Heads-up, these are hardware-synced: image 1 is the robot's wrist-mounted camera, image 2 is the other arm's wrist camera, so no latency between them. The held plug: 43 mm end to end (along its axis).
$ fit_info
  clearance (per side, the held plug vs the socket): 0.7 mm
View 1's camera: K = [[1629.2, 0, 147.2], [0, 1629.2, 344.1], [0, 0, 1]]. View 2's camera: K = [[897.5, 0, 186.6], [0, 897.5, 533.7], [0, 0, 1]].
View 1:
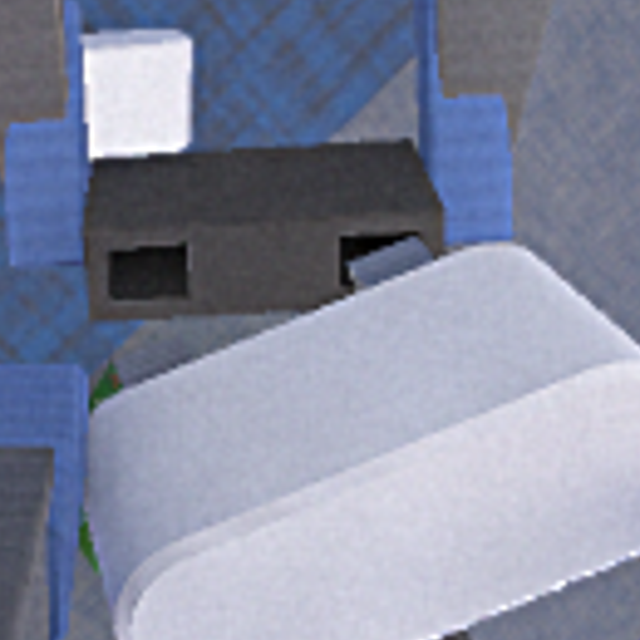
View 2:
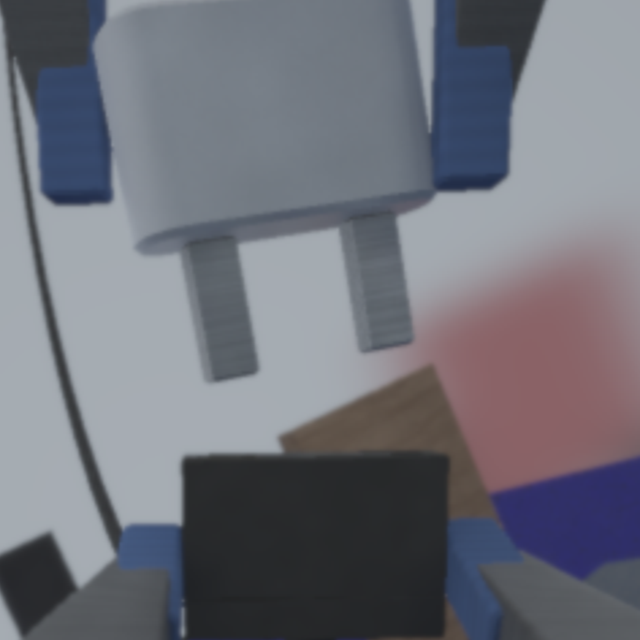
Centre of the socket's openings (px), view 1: [264, 268]
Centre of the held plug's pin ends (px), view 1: [269, 316]
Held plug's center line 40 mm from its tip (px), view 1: [407, 535]
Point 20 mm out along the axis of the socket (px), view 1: [276, 353]
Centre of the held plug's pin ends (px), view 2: [311, 363]
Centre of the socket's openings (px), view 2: [310, 453]
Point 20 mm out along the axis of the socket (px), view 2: [310, 297]
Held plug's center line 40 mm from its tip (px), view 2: [256, 38]
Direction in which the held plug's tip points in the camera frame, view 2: [0.19, 0.97, 0.16]
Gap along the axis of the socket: 11.7 mm
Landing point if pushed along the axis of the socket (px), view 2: [311, 453]
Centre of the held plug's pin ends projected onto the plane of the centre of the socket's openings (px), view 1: [263, 269]
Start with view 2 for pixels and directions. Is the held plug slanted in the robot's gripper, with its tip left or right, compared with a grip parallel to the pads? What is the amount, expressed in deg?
Right, 10 degrees
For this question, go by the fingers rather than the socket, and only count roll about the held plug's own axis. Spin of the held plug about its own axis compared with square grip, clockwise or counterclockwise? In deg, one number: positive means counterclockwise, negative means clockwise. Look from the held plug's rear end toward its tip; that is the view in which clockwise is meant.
21
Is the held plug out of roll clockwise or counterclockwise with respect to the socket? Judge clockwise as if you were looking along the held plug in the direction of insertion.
Counterclockwise
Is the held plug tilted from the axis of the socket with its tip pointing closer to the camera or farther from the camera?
Farther
